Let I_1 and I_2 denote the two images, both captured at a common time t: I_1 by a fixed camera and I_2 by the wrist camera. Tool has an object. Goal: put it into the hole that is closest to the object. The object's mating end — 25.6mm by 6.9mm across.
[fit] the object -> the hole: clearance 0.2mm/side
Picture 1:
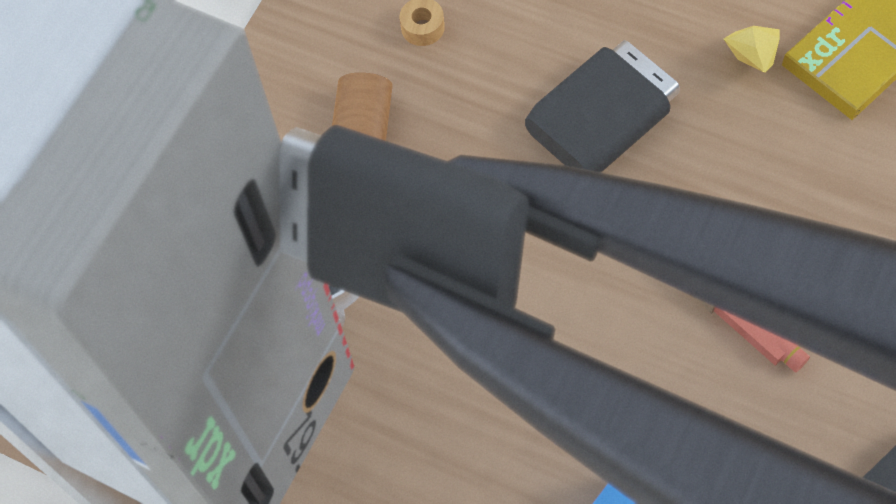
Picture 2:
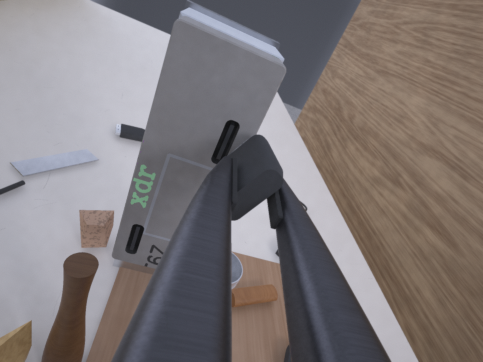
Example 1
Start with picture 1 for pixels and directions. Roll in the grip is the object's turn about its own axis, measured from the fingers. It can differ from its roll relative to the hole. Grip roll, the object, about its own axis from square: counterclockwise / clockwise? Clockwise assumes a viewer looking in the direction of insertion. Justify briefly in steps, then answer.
Across its tip, its midline runs from (288, 131) to (289, 248)
Square in the fingers, that would run from (270, 154) to (306, 225)
So it's rolled about 28° clockwise
Answer: Clockwise

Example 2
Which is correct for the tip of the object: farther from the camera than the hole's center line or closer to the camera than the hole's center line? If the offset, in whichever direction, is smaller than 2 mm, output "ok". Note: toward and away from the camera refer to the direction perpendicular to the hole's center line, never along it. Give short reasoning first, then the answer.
Picture 1: tip at (289, 191), hole at (255, 224)
Picture 2: tip at (240, 153), hole at (225, 143)
Let g be the gap along the axis, d the offset away from picture 1's camera, and s the offset downward in picture 1
s ≈ -7.8 mm
In picture 1 it looks 3.0 mm out along the axis: 0.93 g + 0.36 d + 0.01 s = 3.0
In picture 2 it looks 4.7 mm out along the axis: 0.43 g + 0.9 d + 0.01 s = 4.7
Solving: g = 1.5 mm, d = 4.6 mm
Answer: Farther

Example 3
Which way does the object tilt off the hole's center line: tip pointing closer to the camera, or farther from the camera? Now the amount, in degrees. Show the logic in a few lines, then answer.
Tip at (289, 191)
30 mm back along its center line: (438, 243)
If it were straight, that would be at (438, 256)
The difference has a component of 3.7 px closer to the camera
At about 1.39 px/mm, that's 3.7 / 1.39 = 2.7 mm
Its tail end leans asin(2.7 / 30) = 5° that way, so its tip points farther from the camera
Answer: 5 degrees farther

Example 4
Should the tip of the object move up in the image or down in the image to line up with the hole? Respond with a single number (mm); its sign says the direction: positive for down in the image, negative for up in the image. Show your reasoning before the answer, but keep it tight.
Tip at (289, 191), hole at (255, 224)
Gap along the axis ≈ 1.5 mm
Pushed straight in, it lands at (281, 188)
Its miss has a component of 43.7 px up in the image
Scale that way ≈ 5.63 px/mm
Offset = 43.7 / 5.63 = 7.8 mm
Answer: 7.8

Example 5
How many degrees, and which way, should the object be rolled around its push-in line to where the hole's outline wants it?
28° counterclockwise.
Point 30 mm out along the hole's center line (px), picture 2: (224, 174)
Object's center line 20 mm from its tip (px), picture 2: (244, 169)
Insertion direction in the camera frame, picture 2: [-0.03, -0.54, 0.84]
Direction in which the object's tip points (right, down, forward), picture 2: [-0.10, -0.46, 0.88]
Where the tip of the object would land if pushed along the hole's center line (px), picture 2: (239, 151)
